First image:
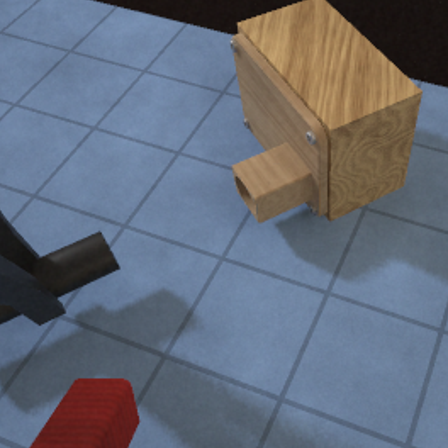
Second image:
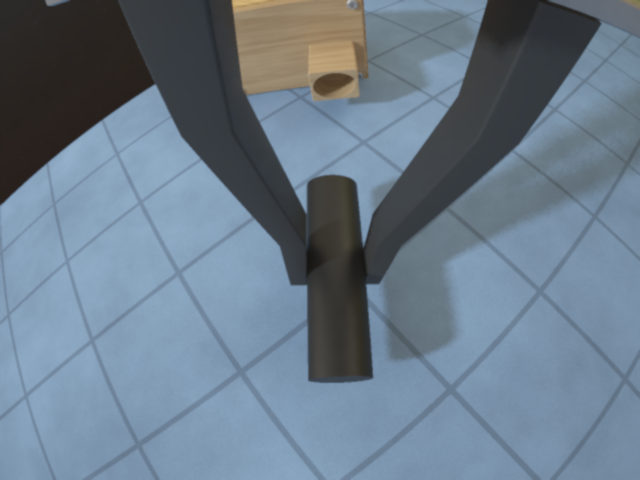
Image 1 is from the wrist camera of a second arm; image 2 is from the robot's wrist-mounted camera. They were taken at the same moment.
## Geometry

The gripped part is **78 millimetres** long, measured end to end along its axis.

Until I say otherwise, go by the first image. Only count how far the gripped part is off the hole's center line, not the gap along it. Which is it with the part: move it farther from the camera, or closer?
Move it closer to the camera, 3.2 mm.
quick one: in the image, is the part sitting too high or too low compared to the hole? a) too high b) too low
a
